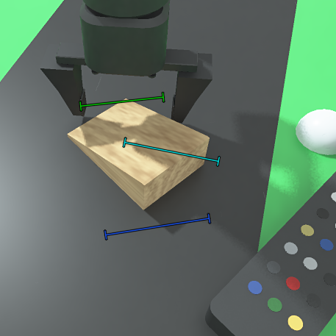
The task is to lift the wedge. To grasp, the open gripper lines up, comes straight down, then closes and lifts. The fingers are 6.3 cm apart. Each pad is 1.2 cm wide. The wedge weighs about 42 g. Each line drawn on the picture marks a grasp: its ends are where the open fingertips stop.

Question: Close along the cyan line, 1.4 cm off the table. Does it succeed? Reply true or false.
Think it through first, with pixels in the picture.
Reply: Open fingertips: (124, 142) and (218, 161)
Way in: a finger hits the wedge at (121, 146).
Answer: false
